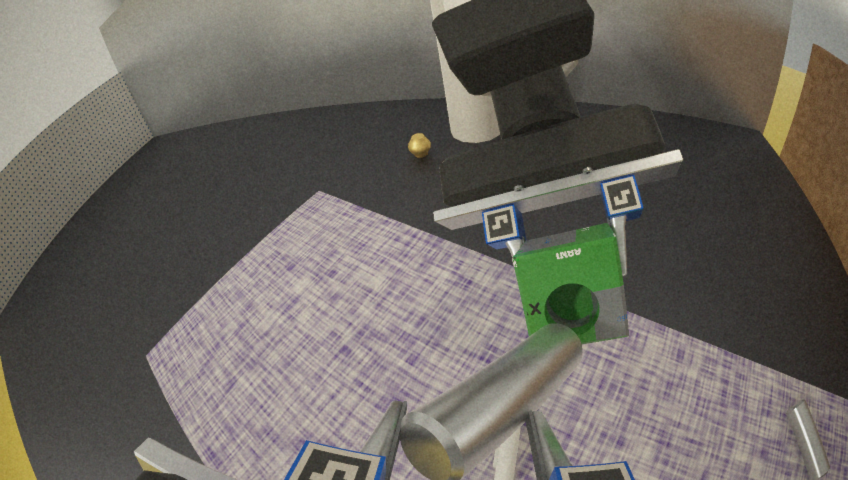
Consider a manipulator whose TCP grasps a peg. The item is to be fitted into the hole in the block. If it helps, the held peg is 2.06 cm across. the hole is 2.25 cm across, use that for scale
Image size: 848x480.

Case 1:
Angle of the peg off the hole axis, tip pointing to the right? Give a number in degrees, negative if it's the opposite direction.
+19.8

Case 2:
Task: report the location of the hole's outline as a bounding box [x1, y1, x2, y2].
[544, 283, 599, 336]

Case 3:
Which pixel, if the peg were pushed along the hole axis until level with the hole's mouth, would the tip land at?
(561, 334)

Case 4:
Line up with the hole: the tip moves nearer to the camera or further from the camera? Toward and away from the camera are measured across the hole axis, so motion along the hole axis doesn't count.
nearer

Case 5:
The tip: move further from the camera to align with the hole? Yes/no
no

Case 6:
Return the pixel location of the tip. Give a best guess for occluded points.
(559, 347)

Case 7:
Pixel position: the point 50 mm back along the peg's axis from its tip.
(482, 412)

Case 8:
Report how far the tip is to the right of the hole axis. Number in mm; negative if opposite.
-3

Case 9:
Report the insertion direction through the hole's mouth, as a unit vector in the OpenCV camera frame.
[0.43, -0.17, 0.89]

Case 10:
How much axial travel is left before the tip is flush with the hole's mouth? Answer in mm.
12 mm

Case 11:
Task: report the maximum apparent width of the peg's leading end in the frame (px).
42 px

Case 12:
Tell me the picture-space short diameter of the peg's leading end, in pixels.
37 px

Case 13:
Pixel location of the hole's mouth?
(571, 310)

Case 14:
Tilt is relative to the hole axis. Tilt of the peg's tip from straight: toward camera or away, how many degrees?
Away, 1.8°

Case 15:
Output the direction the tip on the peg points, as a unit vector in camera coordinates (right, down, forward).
[0.71, -0.11, 0.69]

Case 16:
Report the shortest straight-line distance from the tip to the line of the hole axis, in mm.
11 mm
